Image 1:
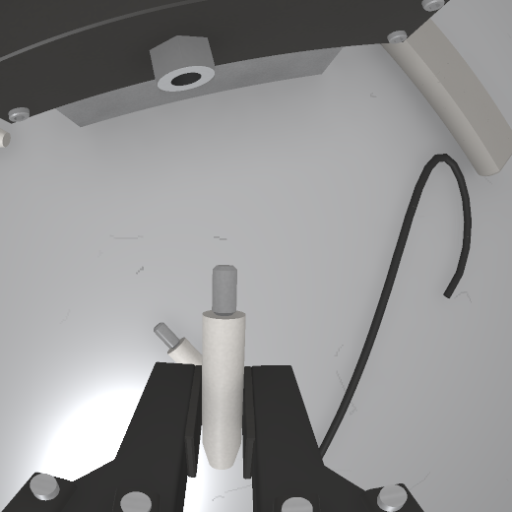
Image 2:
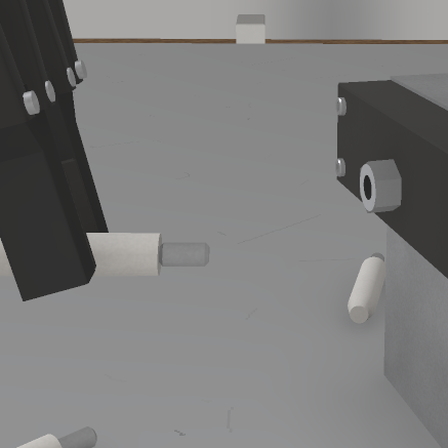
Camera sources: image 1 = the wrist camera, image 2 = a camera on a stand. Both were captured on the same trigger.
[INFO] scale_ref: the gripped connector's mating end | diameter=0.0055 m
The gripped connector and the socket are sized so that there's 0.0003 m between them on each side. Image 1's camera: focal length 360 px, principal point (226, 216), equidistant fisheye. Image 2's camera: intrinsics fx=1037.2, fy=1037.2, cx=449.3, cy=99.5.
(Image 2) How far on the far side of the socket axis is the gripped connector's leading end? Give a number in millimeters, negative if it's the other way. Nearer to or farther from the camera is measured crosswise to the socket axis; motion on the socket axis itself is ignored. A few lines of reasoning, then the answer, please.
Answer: Image 2: tip at (208, 254), socket at (367, 187)
Image 1: tip at (224, 265), socket at (186, 79)
Let g be the gap along the axis, d the offset away from image 2's camera, and s the offset downward in image 2
s ≈ 11.7 mm
In image 2 it looks 37.8 mm out along the axis: 0.95 g + 0.32 d - 0.01 s = 37.8
In image 1 it looks -1.2 mm across the axis (right is positive): -0.95 d + 0.31 s = -1.2
Solving: g = 38.2 mm, d = 5.1 mm
So: 5.1
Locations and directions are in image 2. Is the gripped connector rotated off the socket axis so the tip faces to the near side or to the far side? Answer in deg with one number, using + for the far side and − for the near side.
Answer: -13
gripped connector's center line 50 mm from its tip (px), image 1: (221, 456)
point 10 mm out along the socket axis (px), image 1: (197, 126)
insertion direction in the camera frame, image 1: [-0.23, -0.97, 0.00]
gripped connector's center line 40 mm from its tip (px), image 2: (26, 254)
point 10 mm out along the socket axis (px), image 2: (328, 191)
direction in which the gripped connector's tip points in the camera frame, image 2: [0.99, 0.03, 0.17]
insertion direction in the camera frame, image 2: [0.91, -0.06, 0.40]
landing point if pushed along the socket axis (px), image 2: (365, 236)
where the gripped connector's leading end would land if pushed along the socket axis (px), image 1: (185, 100)
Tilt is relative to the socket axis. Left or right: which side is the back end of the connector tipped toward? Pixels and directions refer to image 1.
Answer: Left
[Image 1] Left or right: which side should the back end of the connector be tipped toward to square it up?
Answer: Right
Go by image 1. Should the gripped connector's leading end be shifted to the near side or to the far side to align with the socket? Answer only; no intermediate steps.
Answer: near side
